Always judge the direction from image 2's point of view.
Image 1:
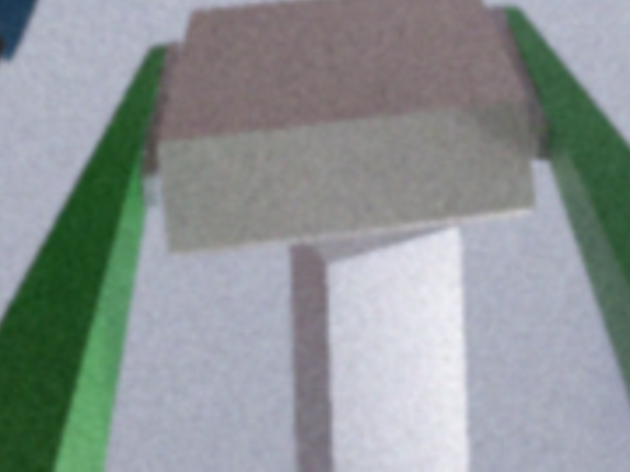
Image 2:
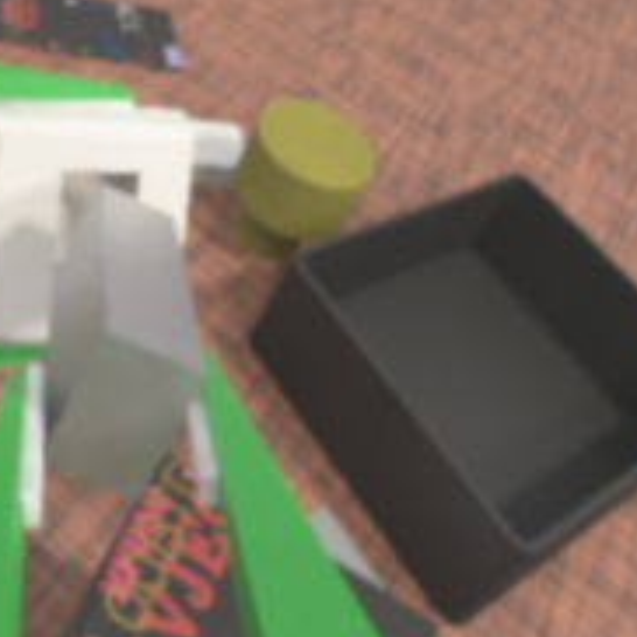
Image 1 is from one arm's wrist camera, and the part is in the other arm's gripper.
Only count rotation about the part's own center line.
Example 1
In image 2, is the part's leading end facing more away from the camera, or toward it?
away

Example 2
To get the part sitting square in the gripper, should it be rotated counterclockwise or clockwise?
counterclockwise

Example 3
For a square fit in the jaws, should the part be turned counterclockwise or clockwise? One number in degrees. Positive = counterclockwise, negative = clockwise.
31
